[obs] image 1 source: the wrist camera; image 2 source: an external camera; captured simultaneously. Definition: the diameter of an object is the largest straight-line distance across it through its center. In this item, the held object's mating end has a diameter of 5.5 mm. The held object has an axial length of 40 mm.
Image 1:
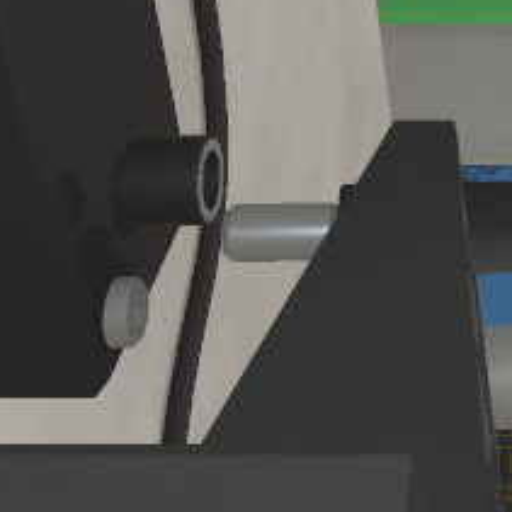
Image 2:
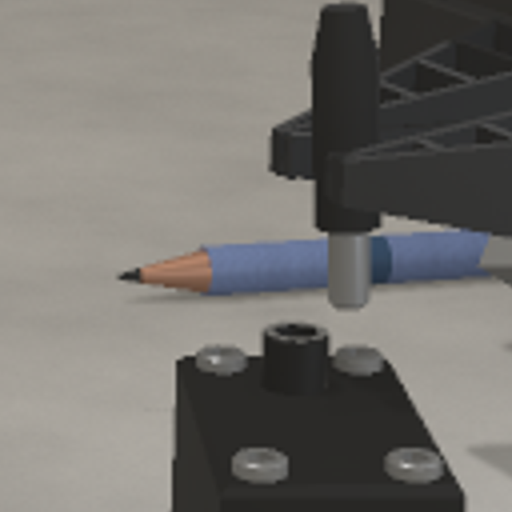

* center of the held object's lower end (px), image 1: (225, 233)
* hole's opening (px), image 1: (211, 179)
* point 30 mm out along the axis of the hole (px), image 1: (508, 178)
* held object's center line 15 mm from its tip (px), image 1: (383, 229)
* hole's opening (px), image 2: (296, 331)
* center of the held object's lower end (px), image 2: (349, 306)
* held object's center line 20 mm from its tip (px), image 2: (346, 158)
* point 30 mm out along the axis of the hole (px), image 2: (308, 108)
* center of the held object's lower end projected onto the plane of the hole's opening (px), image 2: (347, 329)
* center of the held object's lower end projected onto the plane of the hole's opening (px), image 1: (192, 233)
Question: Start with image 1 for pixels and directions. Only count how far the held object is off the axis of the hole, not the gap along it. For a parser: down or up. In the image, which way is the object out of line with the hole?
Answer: down
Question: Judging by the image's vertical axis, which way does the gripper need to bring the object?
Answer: Up
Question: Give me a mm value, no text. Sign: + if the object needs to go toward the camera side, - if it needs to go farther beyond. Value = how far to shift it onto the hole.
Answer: -4.9
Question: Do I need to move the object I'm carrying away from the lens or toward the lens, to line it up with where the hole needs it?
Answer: I need to move it away from the lens.
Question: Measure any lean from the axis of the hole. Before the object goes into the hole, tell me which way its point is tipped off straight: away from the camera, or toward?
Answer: Toward
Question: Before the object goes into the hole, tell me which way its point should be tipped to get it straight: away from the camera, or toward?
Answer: Away
